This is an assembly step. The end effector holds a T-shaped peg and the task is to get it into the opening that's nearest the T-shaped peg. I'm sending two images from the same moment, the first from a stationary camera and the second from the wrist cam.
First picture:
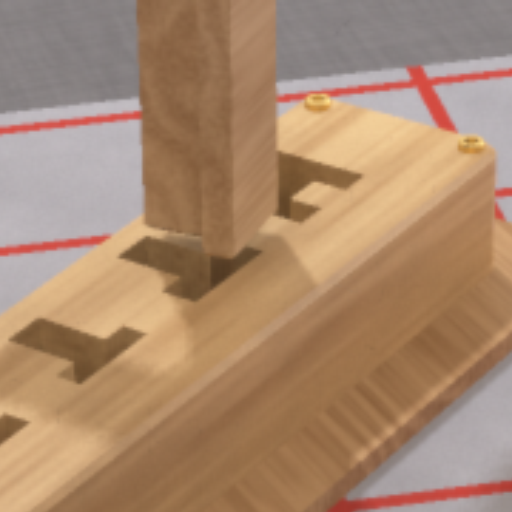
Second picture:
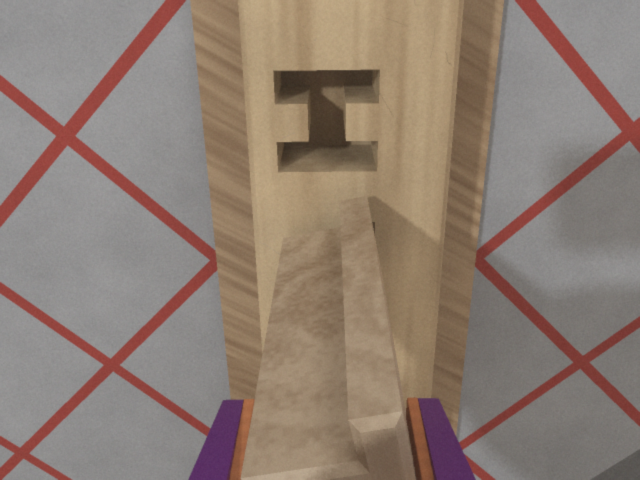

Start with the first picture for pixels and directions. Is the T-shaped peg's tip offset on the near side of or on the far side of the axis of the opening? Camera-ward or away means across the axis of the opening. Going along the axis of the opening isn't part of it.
Far side
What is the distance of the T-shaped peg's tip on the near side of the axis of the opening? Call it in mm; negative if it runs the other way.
-5.9
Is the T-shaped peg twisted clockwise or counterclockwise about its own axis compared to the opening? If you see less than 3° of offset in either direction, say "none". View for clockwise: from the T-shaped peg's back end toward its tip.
Counterclockwise
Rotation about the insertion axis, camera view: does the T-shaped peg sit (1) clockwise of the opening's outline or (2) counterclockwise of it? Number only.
2
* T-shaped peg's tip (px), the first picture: (204, 229)
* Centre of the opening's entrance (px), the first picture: (180, 261)
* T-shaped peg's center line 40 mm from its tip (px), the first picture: (200, 40)
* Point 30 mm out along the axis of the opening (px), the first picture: (175, 122)
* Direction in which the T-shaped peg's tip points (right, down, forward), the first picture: [0.04, 0.81, 0.58]
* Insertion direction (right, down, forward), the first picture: [0.05, 0.80, 0.60]
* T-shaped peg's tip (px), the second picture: (330, 243)
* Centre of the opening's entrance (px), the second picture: (328, 264)
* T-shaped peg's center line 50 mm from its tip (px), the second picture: (331, 365)
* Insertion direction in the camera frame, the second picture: [0.00, -0.43, 0.90]
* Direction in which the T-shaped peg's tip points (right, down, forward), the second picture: [0.01, -0.41, 0.91]
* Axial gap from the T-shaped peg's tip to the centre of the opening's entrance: 3.7 mm
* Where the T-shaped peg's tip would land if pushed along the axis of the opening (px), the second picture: (330, 237)
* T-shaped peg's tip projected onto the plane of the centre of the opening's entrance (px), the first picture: (205, 245)
